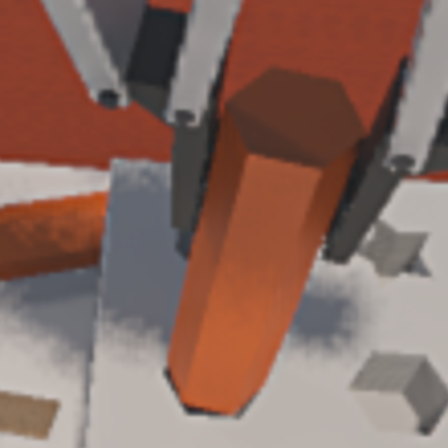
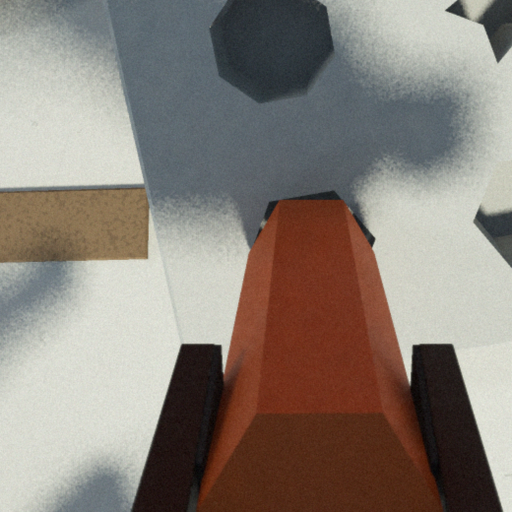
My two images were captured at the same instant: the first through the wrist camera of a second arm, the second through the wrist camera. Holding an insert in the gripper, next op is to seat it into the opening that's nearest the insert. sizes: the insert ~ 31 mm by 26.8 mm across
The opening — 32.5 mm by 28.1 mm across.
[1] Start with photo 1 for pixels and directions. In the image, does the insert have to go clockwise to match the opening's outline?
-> No.

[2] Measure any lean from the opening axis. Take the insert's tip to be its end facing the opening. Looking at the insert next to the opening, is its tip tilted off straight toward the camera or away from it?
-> Its tip is tilted off toward the camera.

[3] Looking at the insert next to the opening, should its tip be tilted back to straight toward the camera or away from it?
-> Its tip should be tilted back away from the camera.
